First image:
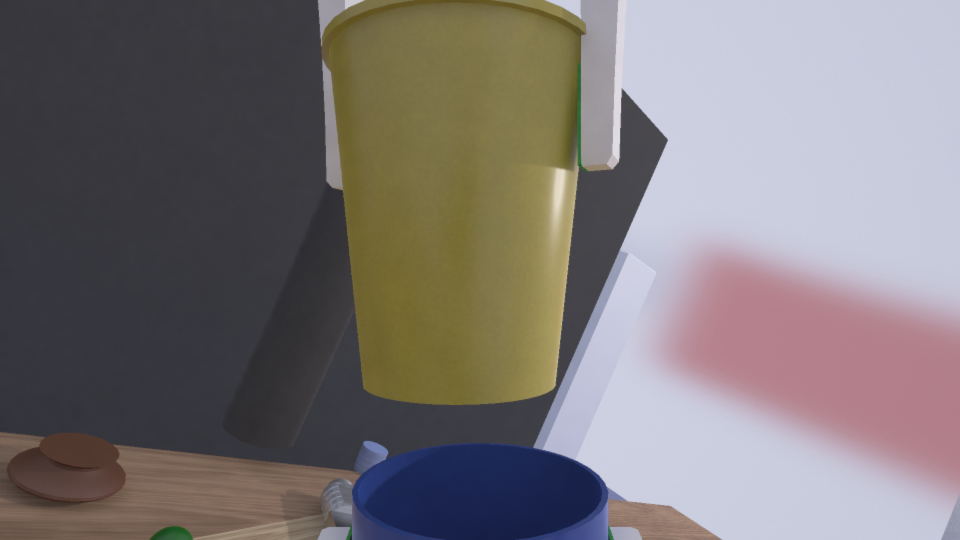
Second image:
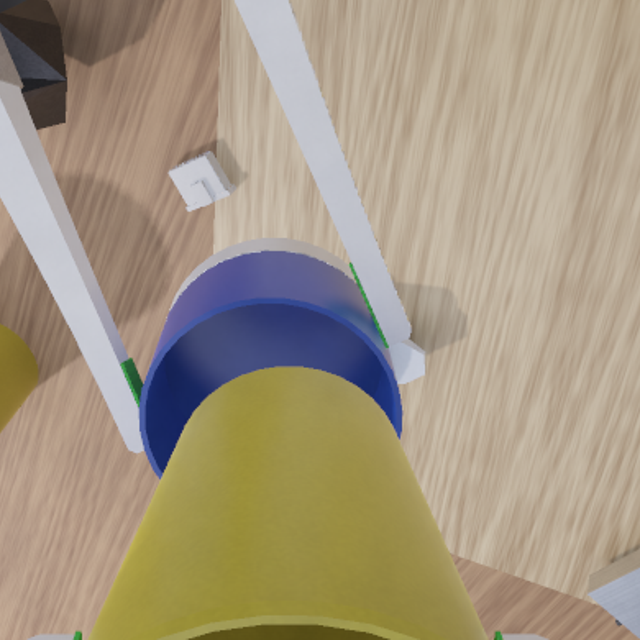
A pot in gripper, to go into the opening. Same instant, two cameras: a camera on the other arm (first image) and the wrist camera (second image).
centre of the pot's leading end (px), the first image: (459, 381)
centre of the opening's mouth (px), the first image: (480, 482)
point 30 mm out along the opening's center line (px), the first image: (480, 346)
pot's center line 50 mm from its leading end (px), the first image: (460, 156)
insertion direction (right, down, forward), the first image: [0.00, 1.00, -0.01]
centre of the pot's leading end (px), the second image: (289, 470)
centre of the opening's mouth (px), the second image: (270, 420)
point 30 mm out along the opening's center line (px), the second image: (266, 507)
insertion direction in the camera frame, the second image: [0.00, -0.26, 0.97]
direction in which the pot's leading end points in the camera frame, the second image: [-0.01, -0.26, 0.97]
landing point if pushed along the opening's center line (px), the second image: (289, 410)
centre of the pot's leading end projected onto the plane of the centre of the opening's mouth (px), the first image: (459, 483)
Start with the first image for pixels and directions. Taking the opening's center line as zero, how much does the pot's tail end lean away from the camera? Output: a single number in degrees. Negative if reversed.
0.0
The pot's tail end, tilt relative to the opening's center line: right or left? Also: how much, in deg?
0.0°
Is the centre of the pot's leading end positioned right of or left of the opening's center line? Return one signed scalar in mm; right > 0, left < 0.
-4.5
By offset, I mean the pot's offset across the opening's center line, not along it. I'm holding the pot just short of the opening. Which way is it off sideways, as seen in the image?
Left.
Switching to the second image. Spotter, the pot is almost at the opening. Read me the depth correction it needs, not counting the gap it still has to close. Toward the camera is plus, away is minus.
-2.5 mm
